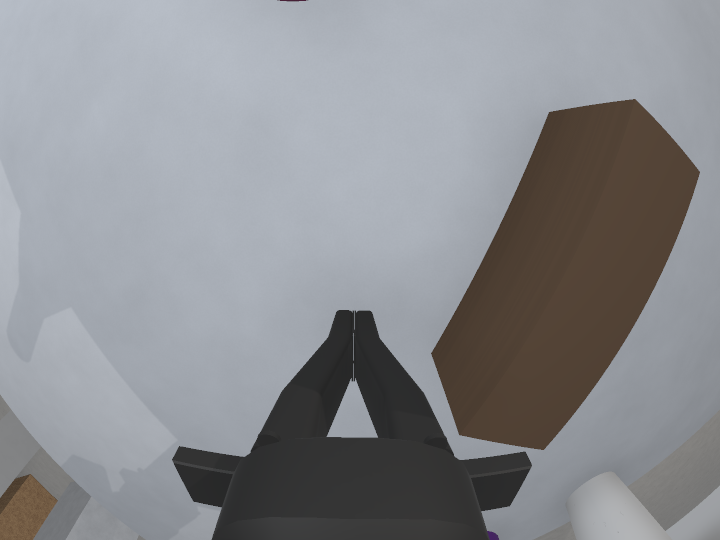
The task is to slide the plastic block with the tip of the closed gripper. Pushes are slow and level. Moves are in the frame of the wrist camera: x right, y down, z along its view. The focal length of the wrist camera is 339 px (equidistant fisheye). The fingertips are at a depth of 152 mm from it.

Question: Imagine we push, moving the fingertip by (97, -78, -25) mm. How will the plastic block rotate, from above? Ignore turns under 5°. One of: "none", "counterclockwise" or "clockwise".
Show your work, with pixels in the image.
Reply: The push goes from (353, 332) to (569, 158).
In the image, it goes mostly right.
The center of mass is at (562, 275). Projected to the push's height, it's at (542, 263).
The push's line passes above the center of mass.
Pushing right, above the center of mass, turns it clockwise.
Answer: clockwise
